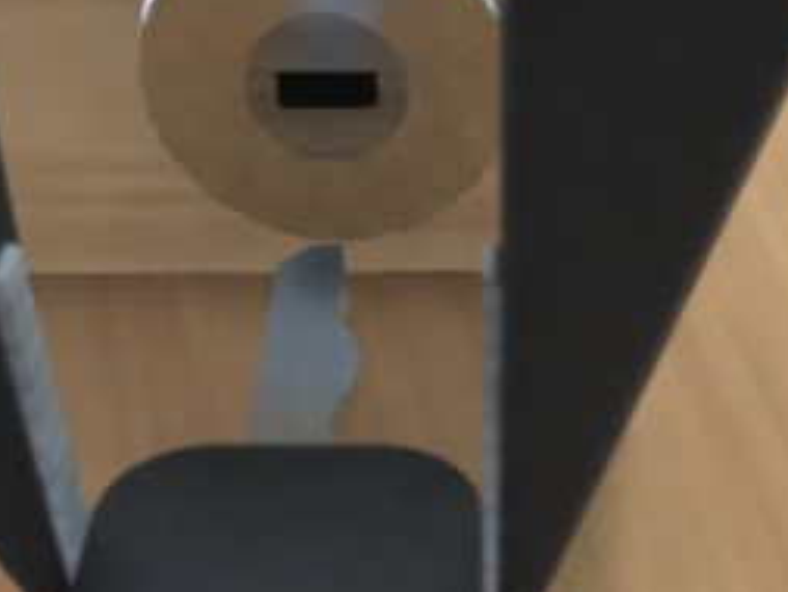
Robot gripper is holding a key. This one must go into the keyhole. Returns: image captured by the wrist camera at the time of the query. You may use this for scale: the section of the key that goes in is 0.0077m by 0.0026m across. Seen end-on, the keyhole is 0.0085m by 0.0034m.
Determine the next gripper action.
Swing the key's rear end 10.0° further from the camera, pivoting on its tip. Shift the key 1.4 mm to the left and 7.0 mm nearer to the camera. Then push it straight in.
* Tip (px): [329, 259]
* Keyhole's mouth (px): [327, 89]
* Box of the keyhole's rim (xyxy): [274, 71, 379, 108]
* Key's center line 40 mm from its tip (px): [283, 578]
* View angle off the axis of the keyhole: 33.9°
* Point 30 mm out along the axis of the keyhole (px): [305, 339]
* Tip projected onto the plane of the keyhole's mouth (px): [337, 163]
